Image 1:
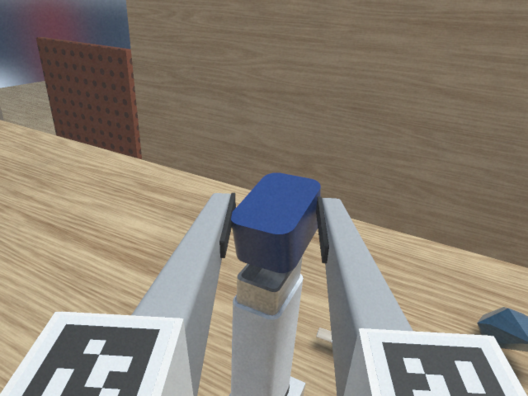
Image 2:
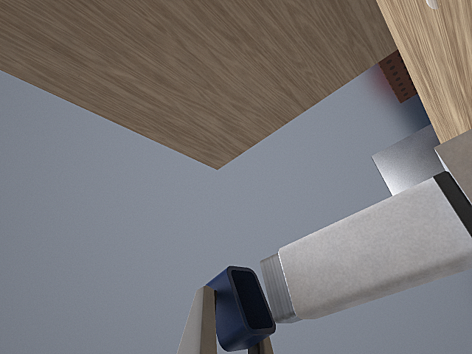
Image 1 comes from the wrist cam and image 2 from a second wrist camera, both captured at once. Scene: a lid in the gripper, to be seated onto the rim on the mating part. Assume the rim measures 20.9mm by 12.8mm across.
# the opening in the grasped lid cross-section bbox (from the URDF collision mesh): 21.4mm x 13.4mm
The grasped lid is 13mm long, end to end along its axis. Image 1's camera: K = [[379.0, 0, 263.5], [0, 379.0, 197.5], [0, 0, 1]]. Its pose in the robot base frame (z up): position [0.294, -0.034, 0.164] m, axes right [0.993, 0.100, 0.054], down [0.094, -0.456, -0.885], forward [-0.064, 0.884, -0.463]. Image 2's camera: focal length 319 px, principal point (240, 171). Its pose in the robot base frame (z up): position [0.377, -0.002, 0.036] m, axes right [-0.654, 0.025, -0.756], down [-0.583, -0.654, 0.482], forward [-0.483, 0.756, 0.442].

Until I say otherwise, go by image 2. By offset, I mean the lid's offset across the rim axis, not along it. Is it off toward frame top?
Yes
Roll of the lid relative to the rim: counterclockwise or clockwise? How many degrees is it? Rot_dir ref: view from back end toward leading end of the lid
clockwise, 1°
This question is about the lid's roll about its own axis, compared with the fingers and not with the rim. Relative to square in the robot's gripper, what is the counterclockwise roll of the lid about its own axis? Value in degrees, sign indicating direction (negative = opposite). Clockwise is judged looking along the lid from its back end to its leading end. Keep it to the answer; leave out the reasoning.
-23
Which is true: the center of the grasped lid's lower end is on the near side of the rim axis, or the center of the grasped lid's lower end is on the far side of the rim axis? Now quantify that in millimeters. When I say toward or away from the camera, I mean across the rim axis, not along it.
near side, 1.5 mm
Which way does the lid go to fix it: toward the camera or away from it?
Away from the camera, 1.5 mm.
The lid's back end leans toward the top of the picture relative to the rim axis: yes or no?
no
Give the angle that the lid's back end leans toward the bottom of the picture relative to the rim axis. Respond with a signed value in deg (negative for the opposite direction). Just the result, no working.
10
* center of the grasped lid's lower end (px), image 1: (279, 237)
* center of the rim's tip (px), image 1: (271, 265)
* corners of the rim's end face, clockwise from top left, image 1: (266, 241), (304, 253), (277, 294), (234, 278)
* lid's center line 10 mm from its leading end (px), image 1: (277, 209)
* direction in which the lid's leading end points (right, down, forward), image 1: [0.07, 0.82, 0.57]
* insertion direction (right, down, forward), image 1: [-0.05, 0.88, 0.46]
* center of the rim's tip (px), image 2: (276, 291)
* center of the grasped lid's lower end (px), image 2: (251, 297)
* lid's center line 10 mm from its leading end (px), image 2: (233, 311)
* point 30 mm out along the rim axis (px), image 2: (214, 315)
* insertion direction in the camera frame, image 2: [0.76, -0.48, -0.44]
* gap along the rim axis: 9.8 mm
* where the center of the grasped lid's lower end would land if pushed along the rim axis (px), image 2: (273, 289)
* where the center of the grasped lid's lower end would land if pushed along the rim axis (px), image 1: (277, 265)
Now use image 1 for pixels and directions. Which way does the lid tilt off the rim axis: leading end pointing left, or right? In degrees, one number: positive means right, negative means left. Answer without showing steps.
7
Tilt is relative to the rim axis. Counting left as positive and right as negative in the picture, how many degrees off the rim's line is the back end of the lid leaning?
7°
